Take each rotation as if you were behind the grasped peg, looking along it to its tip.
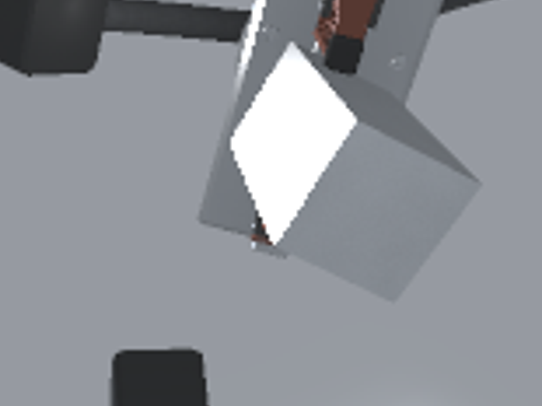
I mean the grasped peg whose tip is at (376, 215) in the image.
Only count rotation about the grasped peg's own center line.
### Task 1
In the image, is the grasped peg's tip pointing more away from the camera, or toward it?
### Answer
Toward
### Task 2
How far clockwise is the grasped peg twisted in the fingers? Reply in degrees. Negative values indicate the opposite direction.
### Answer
-15.6
